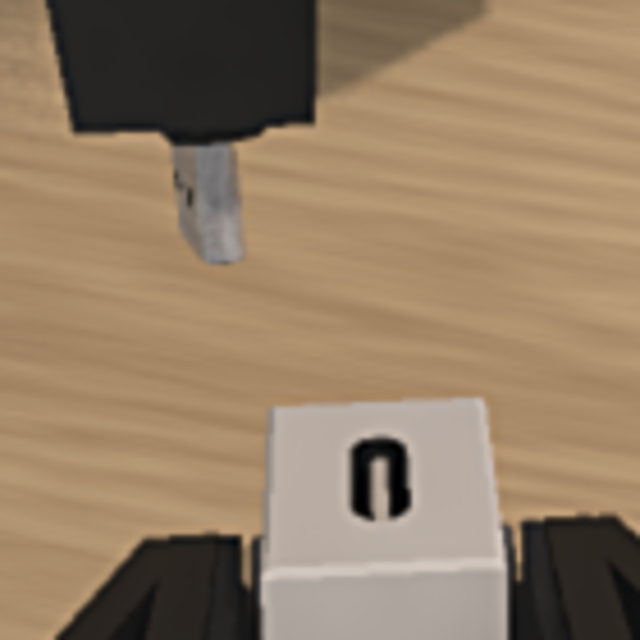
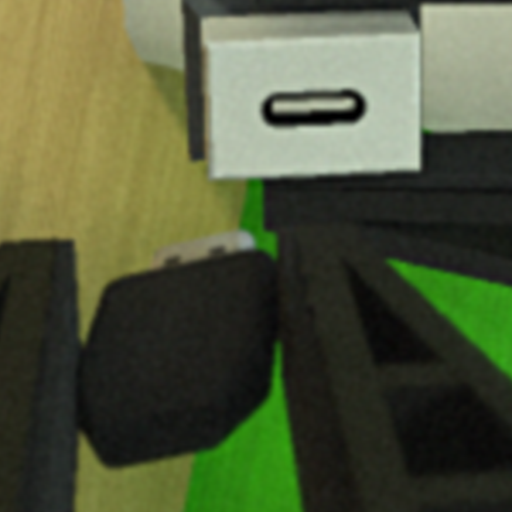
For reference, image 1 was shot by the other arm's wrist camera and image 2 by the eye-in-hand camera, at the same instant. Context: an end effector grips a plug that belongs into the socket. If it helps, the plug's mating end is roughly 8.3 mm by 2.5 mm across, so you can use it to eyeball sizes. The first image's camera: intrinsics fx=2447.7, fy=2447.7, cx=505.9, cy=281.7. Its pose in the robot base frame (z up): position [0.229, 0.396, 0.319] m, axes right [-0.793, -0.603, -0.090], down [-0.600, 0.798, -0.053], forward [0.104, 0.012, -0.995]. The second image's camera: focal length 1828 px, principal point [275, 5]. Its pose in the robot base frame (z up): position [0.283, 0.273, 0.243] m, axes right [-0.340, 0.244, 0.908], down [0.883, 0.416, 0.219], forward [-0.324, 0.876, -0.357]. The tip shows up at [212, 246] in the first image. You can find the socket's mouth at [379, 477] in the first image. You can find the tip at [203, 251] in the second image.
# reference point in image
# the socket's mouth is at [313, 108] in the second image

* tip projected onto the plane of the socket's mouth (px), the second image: [200, 209]
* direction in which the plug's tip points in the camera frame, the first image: [0.06, 0.95, 0.29]
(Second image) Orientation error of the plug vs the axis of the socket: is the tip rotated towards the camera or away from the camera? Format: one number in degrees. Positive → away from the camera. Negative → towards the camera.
-1
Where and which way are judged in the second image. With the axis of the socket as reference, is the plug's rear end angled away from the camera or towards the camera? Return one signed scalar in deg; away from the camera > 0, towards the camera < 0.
1
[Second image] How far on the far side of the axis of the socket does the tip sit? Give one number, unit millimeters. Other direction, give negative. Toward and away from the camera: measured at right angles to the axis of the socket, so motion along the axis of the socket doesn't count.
7
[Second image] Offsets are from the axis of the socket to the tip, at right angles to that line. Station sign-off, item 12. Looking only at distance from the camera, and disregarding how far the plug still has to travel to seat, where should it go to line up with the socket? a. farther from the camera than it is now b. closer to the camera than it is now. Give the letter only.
b
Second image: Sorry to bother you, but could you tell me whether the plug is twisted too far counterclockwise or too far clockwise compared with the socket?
Counterclockwise
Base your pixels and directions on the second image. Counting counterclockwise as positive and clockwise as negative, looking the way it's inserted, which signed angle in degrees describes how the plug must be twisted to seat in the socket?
-14°
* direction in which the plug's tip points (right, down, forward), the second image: [0.07, -0.30, 0.95]
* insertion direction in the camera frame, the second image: [-0.07, -0.26, 0.96]
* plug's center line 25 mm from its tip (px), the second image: [163, 413]
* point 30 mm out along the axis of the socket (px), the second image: [353, 248]
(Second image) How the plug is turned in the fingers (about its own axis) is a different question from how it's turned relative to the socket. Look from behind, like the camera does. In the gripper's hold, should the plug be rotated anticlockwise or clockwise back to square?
It should be rotated clockwise by 14 degrees.
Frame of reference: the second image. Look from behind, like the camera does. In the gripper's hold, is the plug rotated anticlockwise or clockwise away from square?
It's rotated anticlockwise by 14 degrees.
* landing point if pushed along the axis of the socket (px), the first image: [224, 398]
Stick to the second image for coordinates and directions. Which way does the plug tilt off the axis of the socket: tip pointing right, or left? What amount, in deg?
right, 8 degrees
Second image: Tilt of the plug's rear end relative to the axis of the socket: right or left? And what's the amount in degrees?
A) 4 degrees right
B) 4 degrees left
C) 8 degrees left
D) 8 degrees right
C
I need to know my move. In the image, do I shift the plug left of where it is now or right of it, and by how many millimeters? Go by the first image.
Right of it, 8 mm
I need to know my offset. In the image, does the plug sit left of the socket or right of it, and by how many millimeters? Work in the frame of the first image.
Left of it, 8 mm
